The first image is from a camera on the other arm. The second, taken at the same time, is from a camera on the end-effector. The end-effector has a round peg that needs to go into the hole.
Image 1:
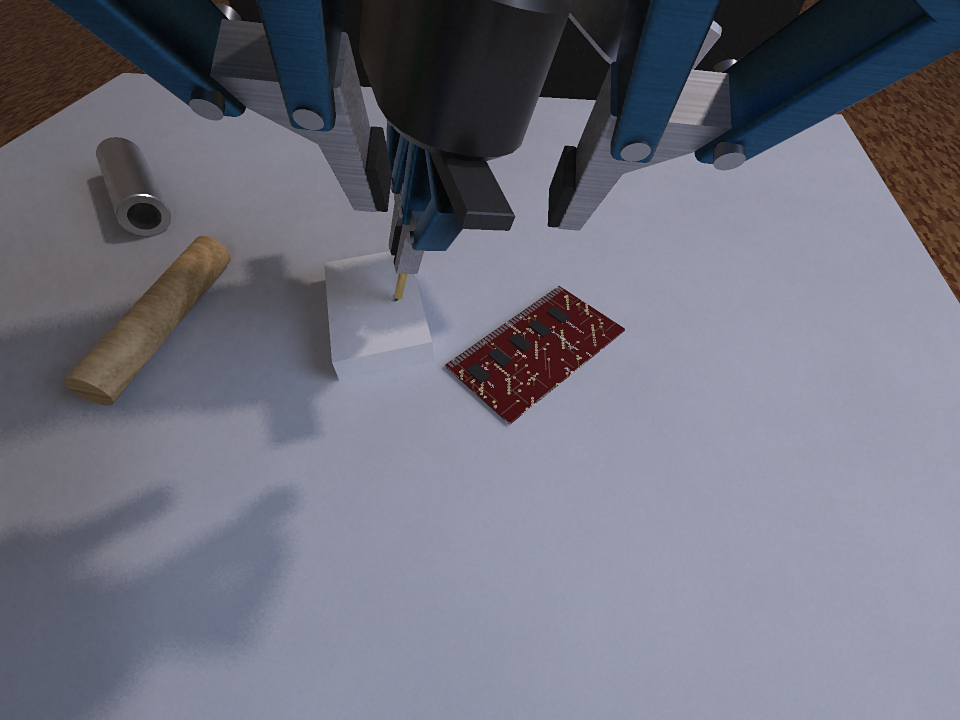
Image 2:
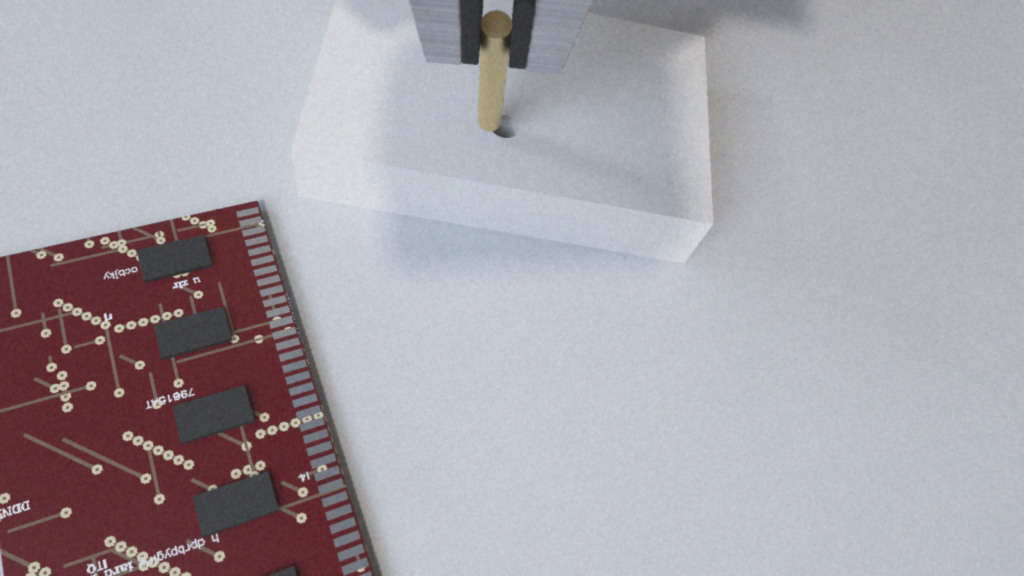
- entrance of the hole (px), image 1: (394, 298)
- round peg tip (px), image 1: (398, 296)
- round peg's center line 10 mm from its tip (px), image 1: (401, 281)
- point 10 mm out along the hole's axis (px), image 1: (391, 283)
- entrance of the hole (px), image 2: (504, 126)
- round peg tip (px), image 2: (489, 119)
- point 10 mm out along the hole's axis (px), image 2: (514, 87)
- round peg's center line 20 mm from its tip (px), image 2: (493, 62)
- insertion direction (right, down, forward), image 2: [-0.17, 0.47, 0.87]
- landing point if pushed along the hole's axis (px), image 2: (486, 132)
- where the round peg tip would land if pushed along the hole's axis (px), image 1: (399, 301)
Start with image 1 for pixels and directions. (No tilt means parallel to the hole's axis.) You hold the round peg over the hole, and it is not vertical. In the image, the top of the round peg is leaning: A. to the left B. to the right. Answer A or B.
B
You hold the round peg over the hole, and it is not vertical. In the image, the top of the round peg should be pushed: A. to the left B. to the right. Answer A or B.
A
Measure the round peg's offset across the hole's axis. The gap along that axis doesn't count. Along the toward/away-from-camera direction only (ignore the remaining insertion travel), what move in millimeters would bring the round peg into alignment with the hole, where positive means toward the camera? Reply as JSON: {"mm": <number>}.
{"mm": -3}
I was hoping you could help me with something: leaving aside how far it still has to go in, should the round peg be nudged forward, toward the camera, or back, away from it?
back
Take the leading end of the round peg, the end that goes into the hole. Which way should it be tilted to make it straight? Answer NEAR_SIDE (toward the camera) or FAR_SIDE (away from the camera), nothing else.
NEAR_SIDE
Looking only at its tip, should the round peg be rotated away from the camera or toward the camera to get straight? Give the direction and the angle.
Toward the camera, 5°
